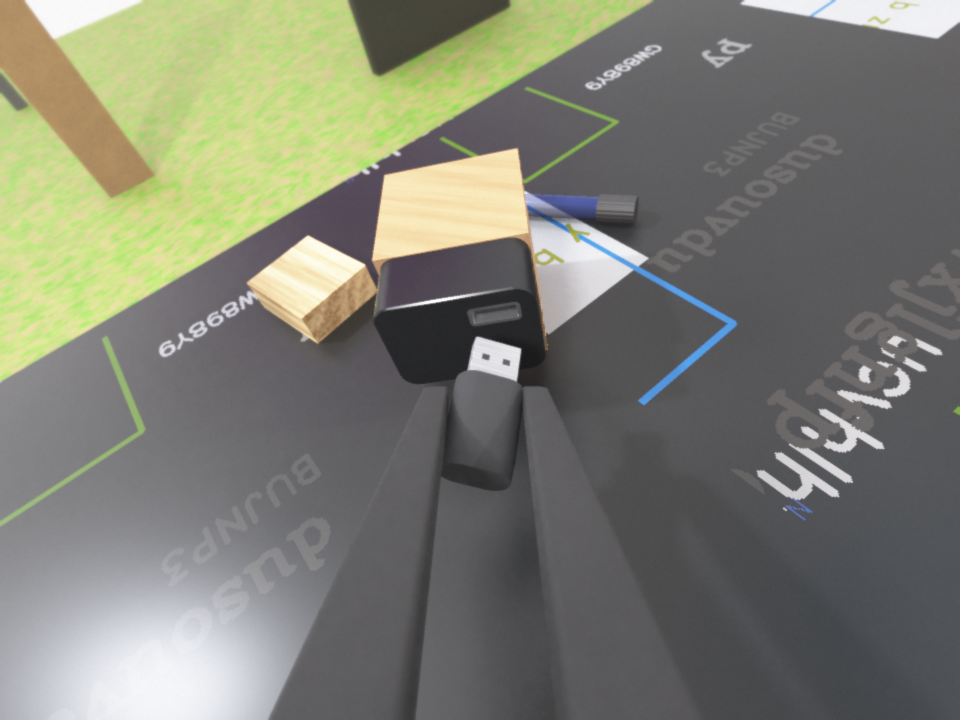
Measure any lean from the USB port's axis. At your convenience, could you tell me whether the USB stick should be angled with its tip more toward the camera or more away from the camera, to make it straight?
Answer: Away
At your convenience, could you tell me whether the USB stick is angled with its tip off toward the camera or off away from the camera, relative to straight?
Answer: Toward
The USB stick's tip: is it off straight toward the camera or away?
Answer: Toward, by 1.6°.
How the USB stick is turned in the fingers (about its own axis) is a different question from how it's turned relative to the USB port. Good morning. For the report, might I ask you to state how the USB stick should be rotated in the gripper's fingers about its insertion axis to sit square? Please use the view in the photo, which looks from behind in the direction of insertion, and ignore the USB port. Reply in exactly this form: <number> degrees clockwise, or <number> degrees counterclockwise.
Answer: 14.2 degrees counterclockwise
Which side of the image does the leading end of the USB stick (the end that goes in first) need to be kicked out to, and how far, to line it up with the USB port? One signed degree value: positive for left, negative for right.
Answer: 10.3°
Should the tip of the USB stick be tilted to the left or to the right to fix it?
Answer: The tip should be tilted to the left.
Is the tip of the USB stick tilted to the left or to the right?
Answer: The tip is tilted to the right.
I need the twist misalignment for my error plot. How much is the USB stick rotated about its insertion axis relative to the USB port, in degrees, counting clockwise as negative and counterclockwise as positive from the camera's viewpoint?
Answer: -25.5°
